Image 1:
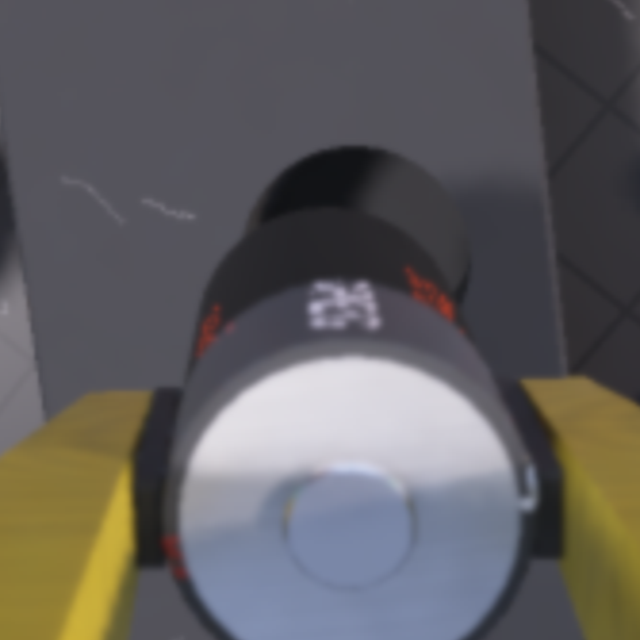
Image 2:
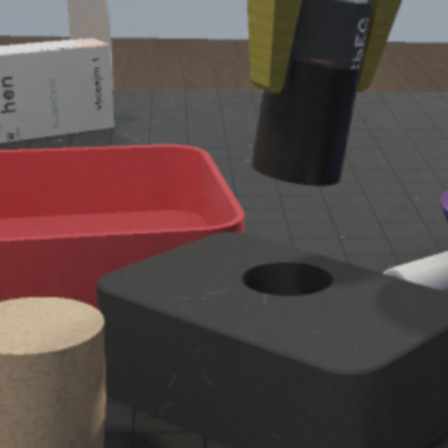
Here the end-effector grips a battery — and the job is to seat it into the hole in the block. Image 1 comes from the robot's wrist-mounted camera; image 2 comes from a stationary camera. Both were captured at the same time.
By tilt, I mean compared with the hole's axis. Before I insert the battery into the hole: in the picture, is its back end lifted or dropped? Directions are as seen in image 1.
Dropped
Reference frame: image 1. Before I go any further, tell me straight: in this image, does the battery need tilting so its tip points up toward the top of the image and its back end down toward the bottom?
No
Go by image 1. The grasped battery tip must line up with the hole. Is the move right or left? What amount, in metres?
0.0001 m left
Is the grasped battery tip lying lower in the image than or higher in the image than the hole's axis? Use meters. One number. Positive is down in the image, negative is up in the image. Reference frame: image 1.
0.0029
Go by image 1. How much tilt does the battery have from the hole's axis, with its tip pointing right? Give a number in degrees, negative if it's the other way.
-8
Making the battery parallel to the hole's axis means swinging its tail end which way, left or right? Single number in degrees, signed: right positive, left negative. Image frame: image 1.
-8
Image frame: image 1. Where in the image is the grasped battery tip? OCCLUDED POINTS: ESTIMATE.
(326, 335)
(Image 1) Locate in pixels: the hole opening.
(354, 260)
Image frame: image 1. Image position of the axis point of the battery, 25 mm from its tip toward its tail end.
(336, 411)
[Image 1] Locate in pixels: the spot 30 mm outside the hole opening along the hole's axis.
(328, 301)
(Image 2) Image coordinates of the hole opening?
(287, 278)
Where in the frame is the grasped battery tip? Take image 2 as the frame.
(295, 173)
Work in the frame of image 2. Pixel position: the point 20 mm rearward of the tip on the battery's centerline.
(307, 103)
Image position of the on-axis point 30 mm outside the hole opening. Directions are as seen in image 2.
(288, 181)
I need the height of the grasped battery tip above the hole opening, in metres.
0.0332
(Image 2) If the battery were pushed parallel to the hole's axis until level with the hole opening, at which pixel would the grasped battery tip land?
(294, 281)
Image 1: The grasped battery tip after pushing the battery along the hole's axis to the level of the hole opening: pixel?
(355, 284)
